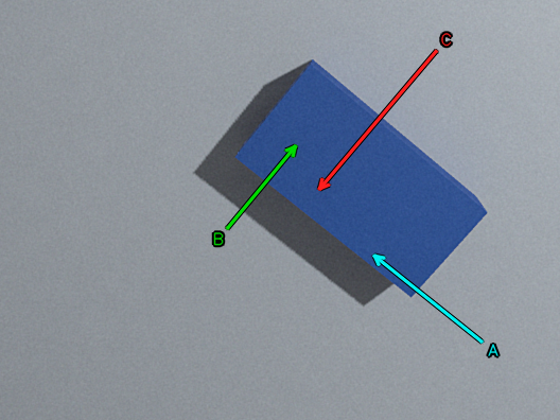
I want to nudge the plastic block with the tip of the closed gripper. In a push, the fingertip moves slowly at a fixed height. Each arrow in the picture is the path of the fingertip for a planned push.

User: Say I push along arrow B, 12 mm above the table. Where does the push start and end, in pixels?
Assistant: From [227, 228] to [295, 146]

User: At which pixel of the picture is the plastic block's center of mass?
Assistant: [361, 177]

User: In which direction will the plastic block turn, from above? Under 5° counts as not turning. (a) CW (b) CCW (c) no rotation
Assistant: a
